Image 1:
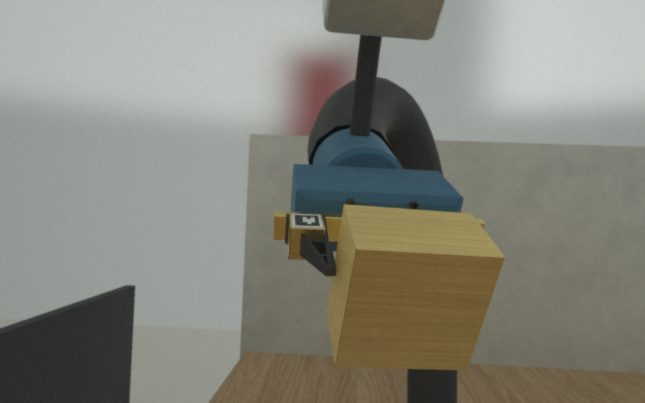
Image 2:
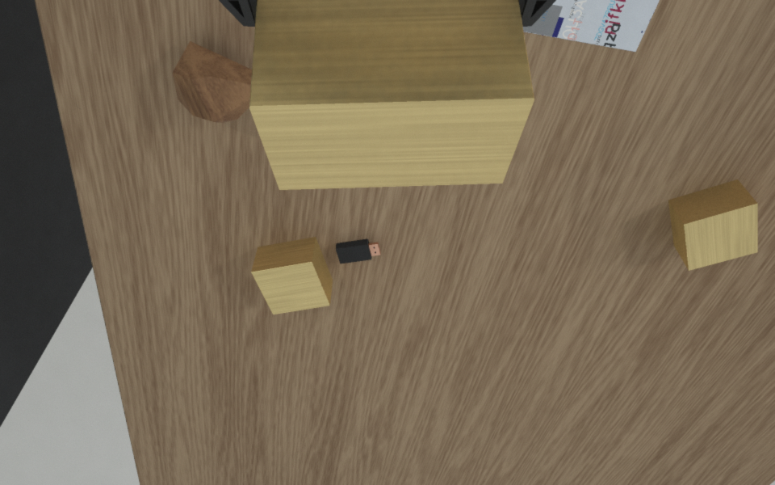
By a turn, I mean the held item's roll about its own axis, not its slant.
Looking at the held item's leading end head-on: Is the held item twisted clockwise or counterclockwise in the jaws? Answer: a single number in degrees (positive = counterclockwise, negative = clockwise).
-2
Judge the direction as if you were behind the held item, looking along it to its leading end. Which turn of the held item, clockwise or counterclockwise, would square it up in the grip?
Clockwise
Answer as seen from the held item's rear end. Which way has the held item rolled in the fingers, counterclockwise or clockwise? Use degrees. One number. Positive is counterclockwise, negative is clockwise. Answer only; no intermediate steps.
2
